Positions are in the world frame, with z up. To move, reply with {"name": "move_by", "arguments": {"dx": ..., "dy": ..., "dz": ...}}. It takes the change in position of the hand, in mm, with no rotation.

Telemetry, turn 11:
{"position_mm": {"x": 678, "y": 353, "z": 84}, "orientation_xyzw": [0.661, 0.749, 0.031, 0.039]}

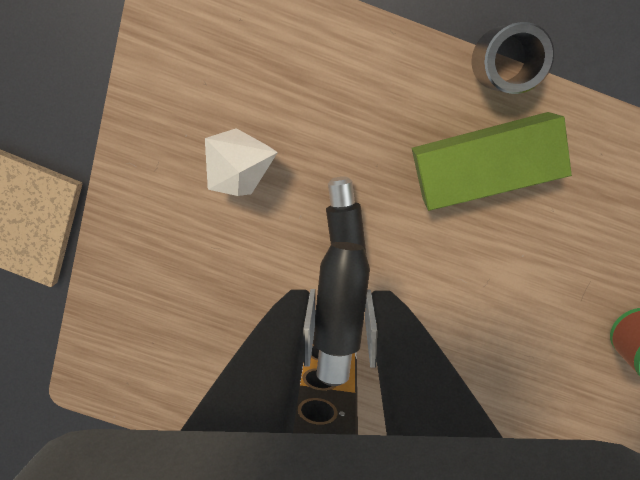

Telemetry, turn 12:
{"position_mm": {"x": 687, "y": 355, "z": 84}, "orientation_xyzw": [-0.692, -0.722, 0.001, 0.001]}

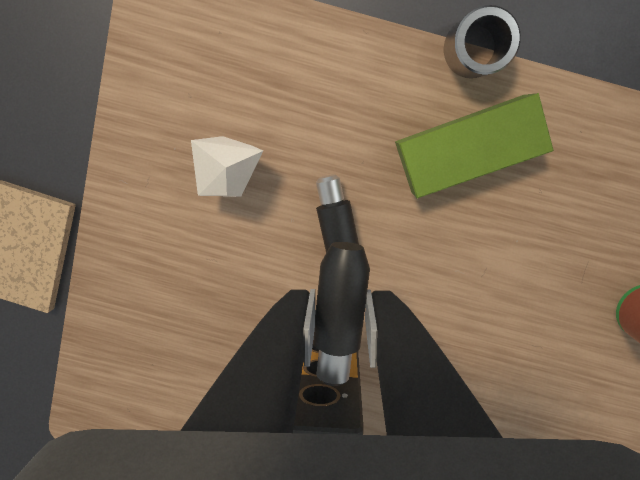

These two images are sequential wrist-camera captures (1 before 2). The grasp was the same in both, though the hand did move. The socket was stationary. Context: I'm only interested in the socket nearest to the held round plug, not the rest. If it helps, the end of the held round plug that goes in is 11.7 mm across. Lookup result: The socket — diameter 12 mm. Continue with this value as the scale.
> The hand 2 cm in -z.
{"name": "move_by", "arguments": {"dx": 0, "dy": 0, "dz": -20}}

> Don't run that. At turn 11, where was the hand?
{"x": 678, "y": 353, "z": 84}

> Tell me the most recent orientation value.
[-0.692, -0.722, 0.001, 0.001]
